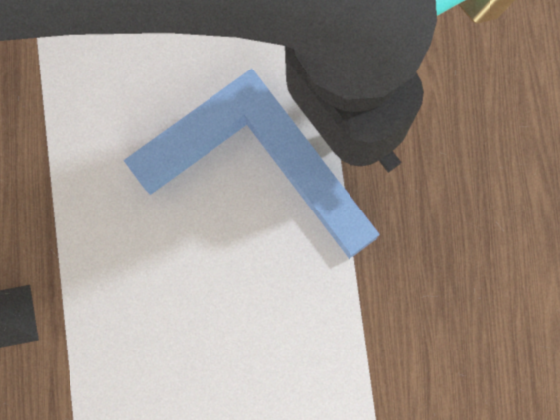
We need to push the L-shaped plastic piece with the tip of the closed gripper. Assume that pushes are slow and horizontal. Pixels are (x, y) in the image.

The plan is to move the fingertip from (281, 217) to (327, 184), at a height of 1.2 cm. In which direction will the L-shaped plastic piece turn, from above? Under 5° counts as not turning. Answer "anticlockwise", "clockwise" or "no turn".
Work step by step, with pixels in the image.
In the image, it goes mostly right.
The center of mass is at (258, 156).
The push's line passes below the center of mass.
Pushing right, below the center of mass, turns it counterclockwise.
Answer: anticlockwise
